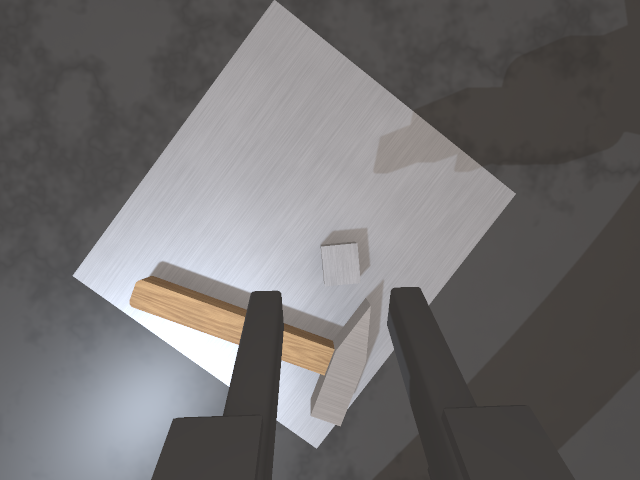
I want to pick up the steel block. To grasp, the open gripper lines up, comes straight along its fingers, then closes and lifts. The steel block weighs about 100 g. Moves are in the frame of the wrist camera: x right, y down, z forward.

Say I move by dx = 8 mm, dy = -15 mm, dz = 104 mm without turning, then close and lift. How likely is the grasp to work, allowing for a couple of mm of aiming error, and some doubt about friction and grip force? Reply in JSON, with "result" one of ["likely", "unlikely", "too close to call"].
{"result": "too close to call"}

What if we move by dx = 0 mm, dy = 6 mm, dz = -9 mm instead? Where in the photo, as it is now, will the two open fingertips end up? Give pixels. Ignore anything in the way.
(281, 330) and (393, 327)

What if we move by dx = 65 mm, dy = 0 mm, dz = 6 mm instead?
(431, 307) and (532, 304)

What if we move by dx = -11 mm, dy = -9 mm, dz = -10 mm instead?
(251, 292) and (364, 289)

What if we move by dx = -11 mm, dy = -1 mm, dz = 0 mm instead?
(256, 308) and (362, 305)
